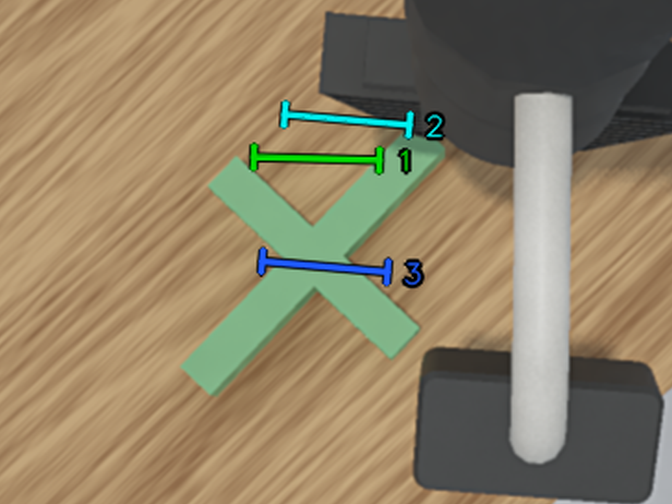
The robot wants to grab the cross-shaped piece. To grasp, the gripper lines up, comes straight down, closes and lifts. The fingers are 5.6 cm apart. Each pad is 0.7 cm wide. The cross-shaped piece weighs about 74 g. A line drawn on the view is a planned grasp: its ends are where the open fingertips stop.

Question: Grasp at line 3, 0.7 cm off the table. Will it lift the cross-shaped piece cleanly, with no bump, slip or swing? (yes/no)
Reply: yes
